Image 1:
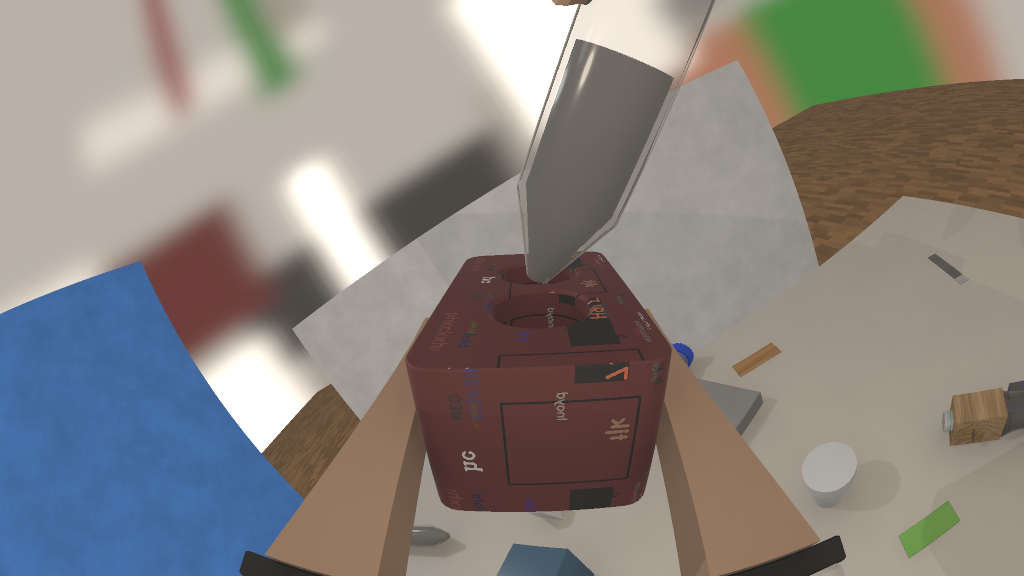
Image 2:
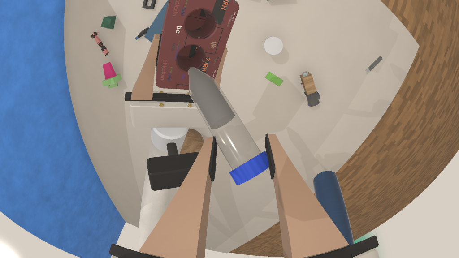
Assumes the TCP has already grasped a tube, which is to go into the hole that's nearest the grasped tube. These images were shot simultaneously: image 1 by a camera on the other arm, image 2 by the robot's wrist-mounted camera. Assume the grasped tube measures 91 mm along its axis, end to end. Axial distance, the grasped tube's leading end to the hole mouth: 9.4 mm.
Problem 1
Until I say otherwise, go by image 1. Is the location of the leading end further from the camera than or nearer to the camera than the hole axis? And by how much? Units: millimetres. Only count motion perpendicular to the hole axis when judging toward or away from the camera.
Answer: 5 mm nearer

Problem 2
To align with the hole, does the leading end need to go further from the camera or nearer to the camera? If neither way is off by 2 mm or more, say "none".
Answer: further

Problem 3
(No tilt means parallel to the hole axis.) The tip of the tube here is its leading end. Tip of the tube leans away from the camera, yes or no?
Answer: Yes

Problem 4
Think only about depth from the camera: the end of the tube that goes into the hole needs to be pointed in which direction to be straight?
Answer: Toward the camera

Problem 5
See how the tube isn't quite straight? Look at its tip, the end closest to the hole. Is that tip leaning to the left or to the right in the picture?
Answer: Left

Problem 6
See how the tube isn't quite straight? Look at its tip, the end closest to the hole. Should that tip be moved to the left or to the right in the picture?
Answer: Right
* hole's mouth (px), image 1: (540, 305)
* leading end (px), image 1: (537, 275)
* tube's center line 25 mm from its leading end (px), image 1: (577, 177)
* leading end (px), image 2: (191, 69)
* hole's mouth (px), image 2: (191, 59)
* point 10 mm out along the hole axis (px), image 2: (193, 64)
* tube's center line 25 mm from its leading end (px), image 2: (205, 93)
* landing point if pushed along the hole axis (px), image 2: (190, 64)
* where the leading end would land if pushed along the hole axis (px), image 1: (539, 313)

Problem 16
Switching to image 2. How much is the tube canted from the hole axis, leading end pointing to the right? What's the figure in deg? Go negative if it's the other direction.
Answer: -8

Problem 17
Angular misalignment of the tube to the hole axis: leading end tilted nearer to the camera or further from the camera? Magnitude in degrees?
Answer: 27 deg nearer

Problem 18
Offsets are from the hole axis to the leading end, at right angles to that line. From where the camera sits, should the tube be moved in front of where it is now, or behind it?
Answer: in front
